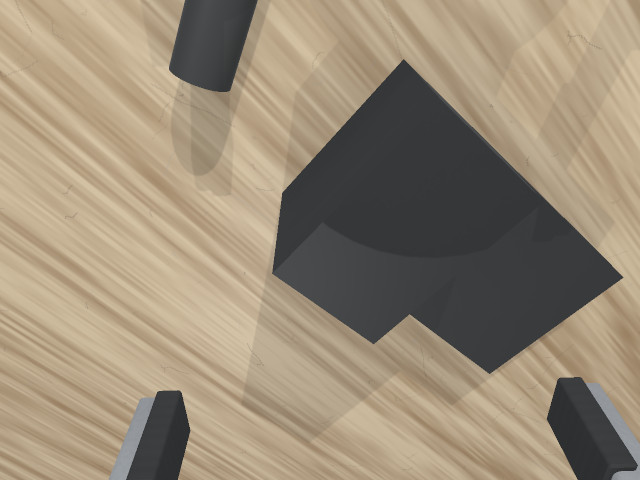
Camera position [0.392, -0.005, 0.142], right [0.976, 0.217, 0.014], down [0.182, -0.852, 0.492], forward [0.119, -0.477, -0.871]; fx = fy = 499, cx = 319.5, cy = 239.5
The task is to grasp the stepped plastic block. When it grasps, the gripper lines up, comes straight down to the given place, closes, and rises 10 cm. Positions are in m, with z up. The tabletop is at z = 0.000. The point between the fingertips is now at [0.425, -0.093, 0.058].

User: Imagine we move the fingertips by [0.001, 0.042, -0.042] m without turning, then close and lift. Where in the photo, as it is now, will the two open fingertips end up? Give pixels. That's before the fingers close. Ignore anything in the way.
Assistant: [237, 182] and [556, 171]

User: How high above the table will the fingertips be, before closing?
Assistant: 0.015 m

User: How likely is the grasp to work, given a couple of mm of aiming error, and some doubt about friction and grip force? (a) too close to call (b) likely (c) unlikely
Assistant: a

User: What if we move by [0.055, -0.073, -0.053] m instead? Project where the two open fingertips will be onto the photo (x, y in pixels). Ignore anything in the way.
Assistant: [332, 449] and [543, 442]

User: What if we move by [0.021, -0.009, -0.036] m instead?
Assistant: [275, 348] and [551, 339]

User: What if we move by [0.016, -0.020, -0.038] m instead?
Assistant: [257, 366] and [522, 357]

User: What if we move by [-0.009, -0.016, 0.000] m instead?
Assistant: [143, 449] and [488, 438]
